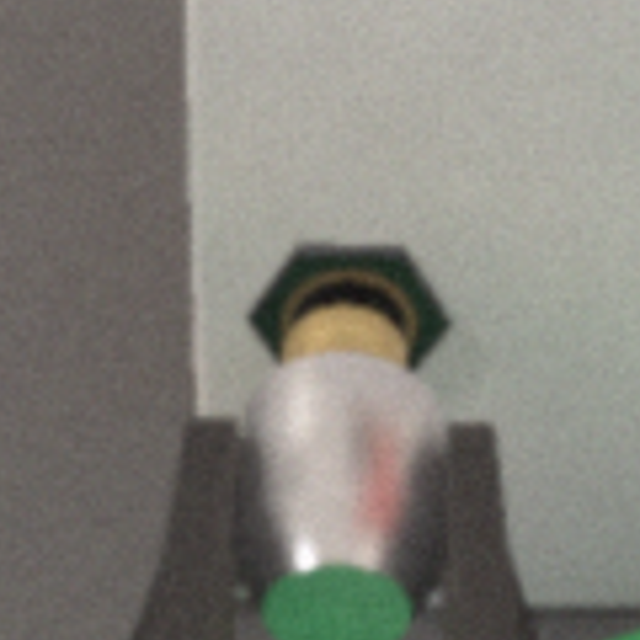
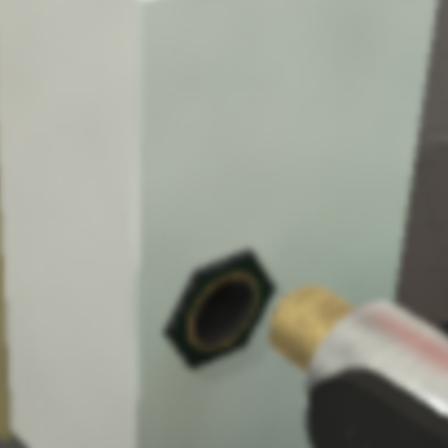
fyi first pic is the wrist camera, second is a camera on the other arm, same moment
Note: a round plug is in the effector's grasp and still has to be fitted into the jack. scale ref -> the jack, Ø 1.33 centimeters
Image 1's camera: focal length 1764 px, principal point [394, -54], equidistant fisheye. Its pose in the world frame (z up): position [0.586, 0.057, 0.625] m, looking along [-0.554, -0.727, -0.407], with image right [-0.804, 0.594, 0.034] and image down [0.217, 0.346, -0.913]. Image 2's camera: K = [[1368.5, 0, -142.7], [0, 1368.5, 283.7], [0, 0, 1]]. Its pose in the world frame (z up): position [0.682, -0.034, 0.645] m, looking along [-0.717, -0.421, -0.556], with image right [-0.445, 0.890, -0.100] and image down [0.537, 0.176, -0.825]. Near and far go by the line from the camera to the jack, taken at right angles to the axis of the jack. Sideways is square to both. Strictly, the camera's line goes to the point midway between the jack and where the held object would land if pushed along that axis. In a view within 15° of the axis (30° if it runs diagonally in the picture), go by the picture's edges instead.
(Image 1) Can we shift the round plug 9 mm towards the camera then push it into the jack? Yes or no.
No. That move goes the wrong way. Shift the round plug 9 mm away from the camera. Then guide it straight in.
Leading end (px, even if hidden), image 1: [345, 345]
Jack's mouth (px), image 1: [349, 325]
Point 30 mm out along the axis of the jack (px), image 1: [343, 499]
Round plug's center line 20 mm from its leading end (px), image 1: [341, 471]
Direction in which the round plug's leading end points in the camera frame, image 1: [0.00, -0.41, 0.91]
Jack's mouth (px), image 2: [223, 312]
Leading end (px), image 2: [291, 314]
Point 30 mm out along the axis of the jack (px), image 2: [351, 405]
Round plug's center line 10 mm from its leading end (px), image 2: [337, 345]
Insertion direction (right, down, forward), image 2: [-0.45, -0.46, 0.76]
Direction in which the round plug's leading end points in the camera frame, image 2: [-0.45, -0.46, 0.76]
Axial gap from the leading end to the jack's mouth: 16 mm
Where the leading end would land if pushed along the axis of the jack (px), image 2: [225, 268]
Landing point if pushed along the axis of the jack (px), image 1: [348, 259]
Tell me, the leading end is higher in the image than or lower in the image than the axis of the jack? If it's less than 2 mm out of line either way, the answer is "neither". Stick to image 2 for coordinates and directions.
Higher
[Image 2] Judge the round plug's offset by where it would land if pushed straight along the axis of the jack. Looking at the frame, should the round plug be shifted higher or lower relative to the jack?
Lower
